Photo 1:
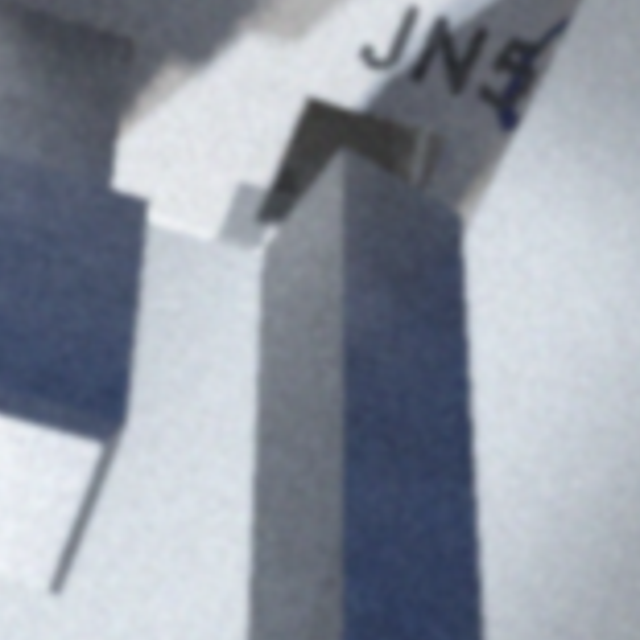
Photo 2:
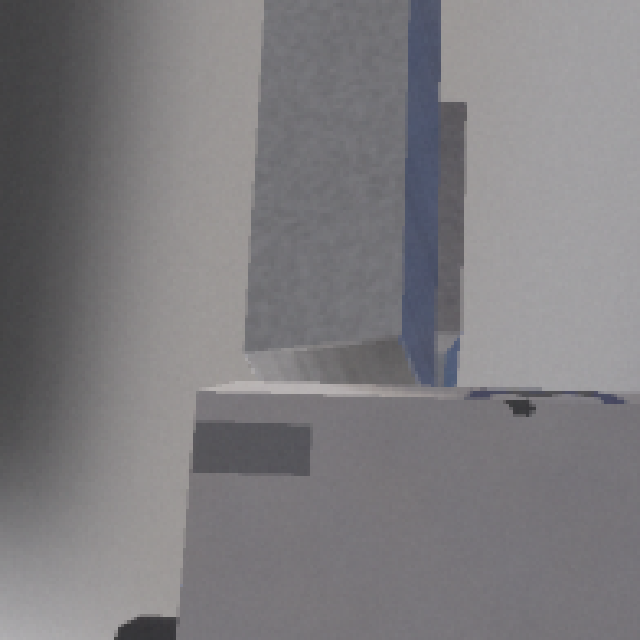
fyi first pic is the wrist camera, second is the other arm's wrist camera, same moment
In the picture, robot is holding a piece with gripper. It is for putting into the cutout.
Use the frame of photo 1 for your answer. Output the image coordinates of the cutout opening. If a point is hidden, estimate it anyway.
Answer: (352, 181)
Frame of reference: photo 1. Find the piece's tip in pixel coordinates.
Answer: (361, 230)
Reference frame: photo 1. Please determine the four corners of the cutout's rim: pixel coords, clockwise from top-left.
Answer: (308, 97), (449, 141), (393, 259), (258, 219)
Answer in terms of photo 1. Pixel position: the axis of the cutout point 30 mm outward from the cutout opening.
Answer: (351, 481)
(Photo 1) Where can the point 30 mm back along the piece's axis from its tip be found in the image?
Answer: (363, 545)
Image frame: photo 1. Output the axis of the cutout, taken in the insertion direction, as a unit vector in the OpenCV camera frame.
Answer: [0.06, -0.76, 0.64]
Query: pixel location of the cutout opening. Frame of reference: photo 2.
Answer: (358, 451)
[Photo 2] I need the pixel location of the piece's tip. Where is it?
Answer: (341, 390)
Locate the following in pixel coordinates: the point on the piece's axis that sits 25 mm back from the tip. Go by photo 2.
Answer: (354, 53)
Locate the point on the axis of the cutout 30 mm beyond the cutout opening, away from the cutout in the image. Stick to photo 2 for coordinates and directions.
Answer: (376, 48)
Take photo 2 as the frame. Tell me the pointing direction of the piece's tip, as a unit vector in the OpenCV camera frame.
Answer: [-0.04, 0.93, -0.37]
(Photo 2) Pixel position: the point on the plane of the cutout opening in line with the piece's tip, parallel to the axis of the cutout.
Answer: (338, 441)
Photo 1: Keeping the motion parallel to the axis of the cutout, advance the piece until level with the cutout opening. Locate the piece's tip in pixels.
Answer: (361, 200)
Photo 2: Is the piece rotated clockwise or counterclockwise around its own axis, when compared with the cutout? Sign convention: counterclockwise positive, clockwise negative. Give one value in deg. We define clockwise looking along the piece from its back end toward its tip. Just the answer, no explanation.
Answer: -14
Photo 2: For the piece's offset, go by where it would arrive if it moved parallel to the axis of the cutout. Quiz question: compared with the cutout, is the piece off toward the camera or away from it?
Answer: Toward it
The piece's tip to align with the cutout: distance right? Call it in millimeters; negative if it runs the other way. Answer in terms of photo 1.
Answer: -0.6
